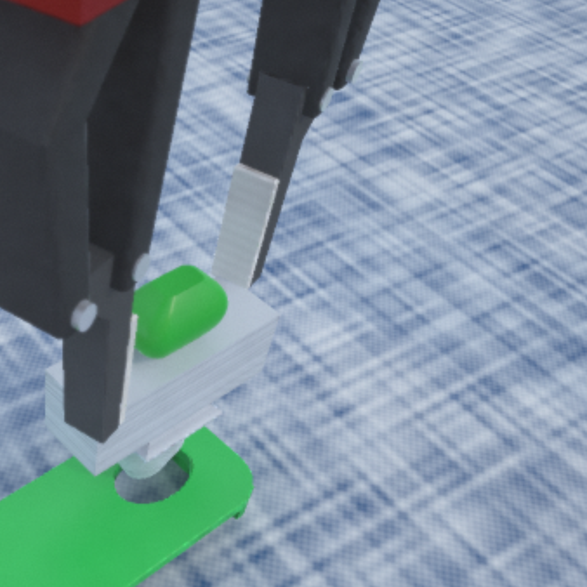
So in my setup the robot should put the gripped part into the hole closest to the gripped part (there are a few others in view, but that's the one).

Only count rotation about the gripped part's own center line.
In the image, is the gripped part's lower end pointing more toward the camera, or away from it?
away

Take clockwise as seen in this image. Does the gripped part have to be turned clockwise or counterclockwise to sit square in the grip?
counterclockwise
